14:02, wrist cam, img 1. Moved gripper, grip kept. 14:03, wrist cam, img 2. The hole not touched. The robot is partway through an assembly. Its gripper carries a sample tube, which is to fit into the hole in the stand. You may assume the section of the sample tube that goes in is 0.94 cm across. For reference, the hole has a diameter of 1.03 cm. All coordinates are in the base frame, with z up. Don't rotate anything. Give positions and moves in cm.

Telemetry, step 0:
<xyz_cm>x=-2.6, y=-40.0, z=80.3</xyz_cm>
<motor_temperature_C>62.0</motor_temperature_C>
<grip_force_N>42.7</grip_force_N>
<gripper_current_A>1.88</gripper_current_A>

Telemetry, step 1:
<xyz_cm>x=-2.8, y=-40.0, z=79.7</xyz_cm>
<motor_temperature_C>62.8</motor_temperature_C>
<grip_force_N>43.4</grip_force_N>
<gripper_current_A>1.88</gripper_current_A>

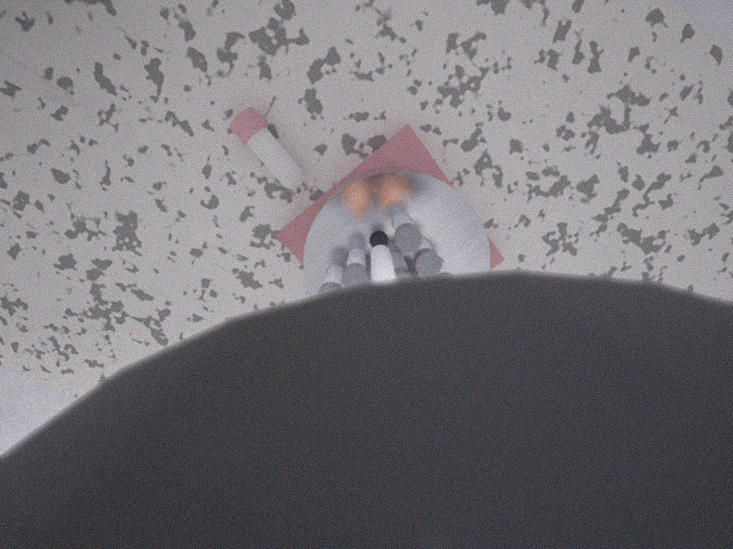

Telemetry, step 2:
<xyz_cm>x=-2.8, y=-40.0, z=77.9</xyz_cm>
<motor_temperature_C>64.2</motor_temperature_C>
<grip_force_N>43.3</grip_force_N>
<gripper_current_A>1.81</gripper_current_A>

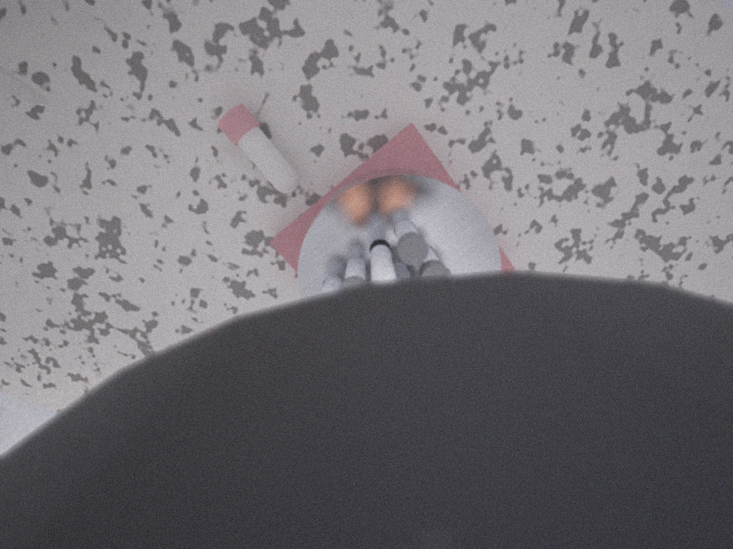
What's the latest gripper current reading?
1.81 A
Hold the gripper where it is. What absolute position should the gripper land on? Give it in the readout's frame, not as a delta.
x=-2.8, y=-40.0, z=77.9
